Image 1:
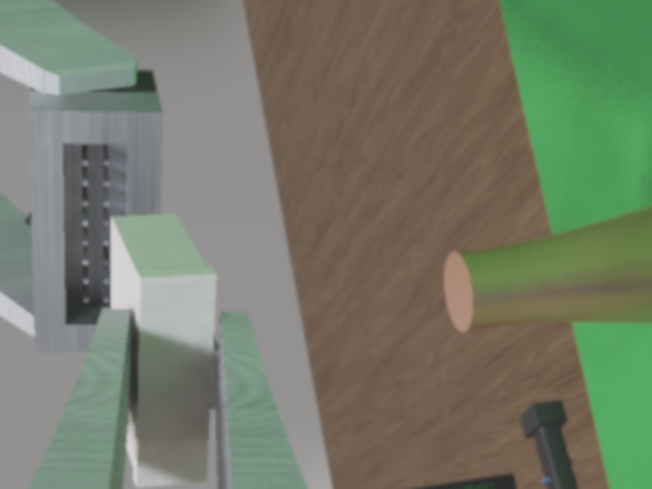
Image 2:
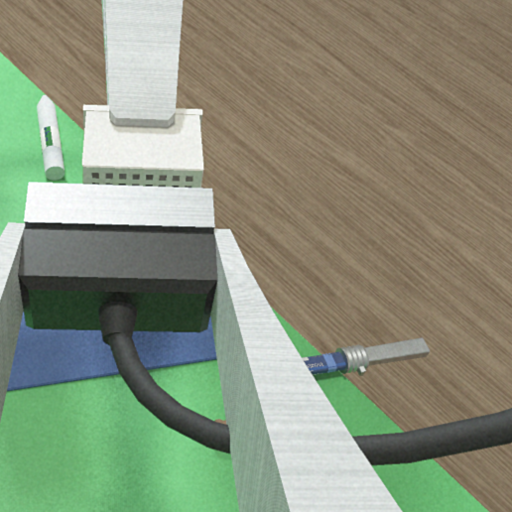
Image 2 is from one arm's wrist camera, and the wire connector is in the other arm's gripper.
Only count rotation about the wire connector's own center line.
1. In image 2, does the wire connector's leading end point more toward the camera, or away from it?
toward
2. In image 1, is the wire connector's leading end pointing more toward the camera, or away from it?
away
